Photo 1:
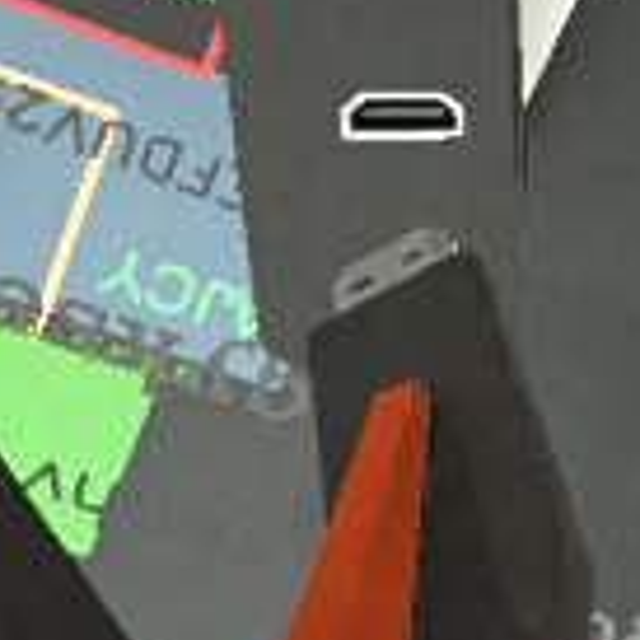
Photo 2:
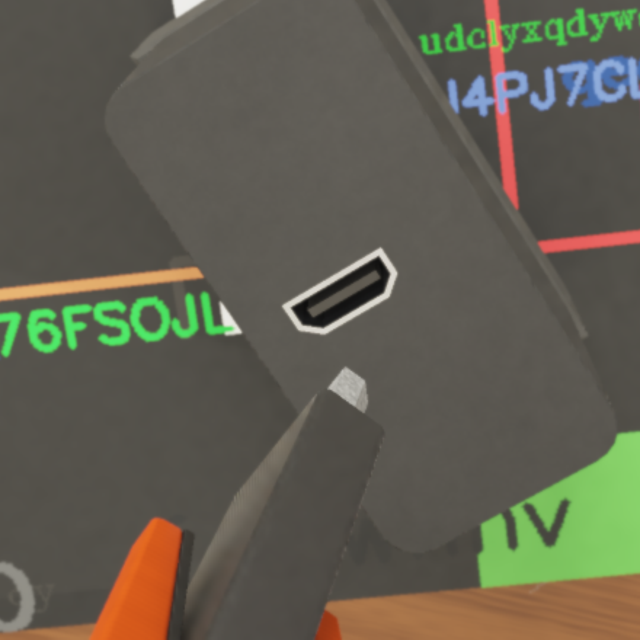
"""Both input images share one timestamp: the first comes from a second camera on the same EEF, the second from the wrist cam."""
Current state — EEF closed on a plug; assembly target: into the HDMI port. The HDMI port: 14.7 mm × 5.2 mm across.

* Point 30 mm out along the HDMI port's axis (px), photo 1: [378, 241]
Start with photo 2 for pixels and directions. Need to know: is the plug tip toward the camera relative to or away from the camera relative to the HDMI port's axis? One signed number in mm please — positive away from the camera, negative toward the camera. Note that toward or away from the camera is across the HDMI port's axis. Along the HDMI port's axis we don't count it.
1
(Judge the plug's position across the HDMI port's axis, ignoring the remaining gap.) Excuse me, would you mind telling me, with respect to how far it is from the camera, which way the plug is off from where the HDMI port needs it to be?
Too far from the camera
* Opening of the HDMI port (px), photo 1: [402, 115]
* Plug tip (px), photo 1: [391, 260]
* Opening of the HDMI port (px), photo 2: [344, 296]
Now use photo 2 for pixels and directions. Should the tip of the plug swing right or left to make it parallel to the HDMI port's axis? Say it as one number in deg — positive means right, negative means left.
-13
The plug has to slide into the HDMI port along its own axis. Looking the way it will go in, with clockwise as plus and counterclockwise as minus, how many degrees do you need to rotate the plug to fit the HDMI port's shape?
+24°
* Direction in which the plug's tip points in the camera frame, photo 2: [0.25, -0.28, 0.92]
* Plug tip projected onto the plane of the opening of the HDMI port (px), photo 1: [416, 115]
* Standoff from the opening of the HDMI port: 34 mm
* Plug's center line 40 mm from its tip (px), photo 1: [459, 561]
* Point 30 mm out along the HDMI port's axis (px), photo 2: [343, 395]
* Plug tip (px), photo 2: [328, 419]
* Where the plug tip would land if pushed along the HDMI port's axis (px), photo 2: [332, 302]
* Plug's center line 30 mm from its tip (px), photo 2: [249, 600]
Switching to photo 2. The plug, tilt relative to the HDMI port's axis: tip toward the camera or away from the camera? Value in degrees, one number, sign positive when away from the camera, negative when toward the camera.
-5
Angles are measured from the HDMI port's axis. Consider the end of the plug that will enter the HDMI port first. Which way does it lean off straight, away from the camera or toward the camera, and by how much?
Toward the camera, 5°
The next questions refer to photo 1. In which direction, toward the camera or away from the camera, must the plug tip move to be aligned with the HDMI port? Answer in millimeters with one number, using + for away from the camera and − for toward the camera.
0
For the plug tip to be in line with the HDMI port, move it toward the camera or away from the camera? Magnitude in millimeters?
0 mm
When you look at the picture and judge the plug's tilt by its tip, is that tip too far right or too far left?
The tip is too far left.
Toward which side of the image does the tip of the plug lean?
Left
